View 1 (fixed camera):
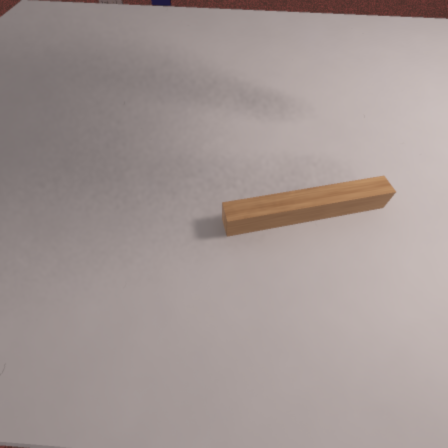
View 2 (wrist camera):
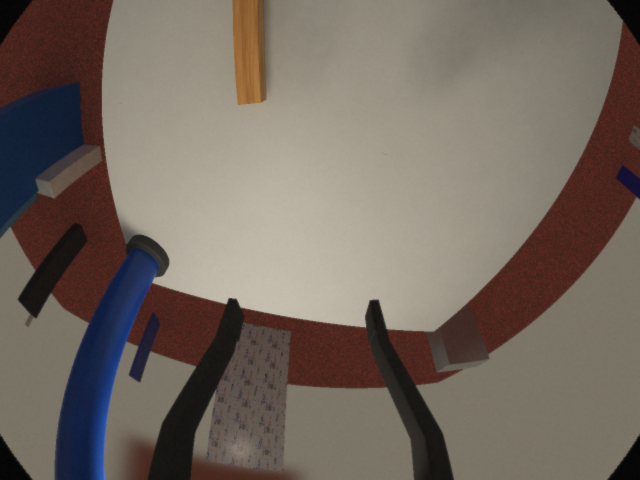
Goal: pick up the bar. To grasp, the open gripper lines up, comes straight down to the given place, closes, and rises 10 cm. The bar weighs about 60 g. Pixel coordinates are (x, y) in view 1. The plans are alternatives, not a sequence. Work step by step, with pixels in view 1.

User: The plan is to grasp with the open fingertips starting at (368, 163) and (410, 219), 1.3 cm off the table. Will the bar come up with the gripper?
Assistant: Way in: clear.
The fingers overlap it by 1.3 cm from their tips.
Width at the pads: 2.1 cm
Once gripped, the pads press on it head-on.
Weight: about 60 g
Center of mass: (307, 205), 8.4 cm horizontally from the middle of where it's gripped
The pads can hold that.
Answer: Yes.

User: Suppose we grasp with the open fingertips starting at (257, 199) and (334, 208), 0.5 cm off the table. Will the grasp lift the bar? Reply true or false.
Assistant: Way in: a finger hits the bar at (341, 187).
Answer: false

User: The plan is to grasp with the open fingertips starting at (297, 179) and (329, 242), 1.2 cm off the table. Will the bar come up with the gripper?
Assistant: Way in: clear.
The fingers overlap it by 1.5 cm from their tips.
Width at the pads: 2.2 cm
Once gripped, the pads press on it head-on.
Weight: about 60 g
Center of mass: (307, 205), 0.4 cm horizontally from the middle of where it's gripped
The pads can hold that.
Answer: Yes.

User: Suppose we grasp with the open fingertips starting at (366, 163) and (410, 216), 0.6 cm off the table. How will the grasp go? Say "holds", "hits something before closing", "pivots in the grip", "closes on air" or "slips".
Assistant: Way in: clear.
Between the pads: nothing. They close 0.3 cm to the side of it.
Answer: closes on air

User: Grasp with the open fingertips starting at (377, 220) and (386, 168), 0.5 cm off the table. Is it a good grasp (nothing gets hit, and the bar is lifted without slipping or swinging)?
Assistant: Way in: clear.
The fingers overlap it by 2.1 cm from their tips.
They only catch its edge, so the first finger pushes it aside.
Answer: No
